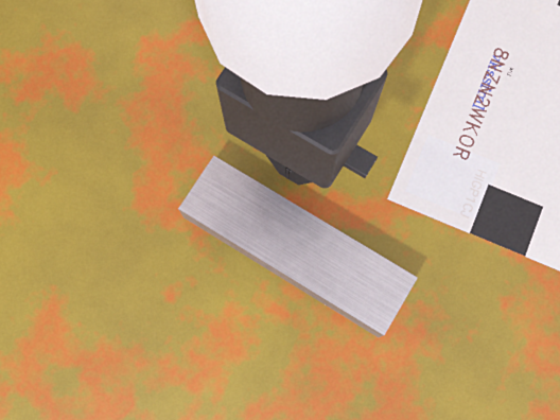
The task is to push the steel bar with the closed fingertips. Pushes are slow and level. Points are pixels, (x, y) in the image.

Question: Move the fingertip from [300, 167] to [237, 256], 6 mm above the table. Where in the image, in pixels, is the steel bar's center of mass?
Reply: [295, 246]

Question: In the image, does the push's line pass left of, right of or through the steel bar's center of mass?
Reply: Left of it

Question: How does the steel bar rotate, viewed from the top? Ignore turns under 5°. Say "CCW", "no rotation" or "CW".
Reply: CCW
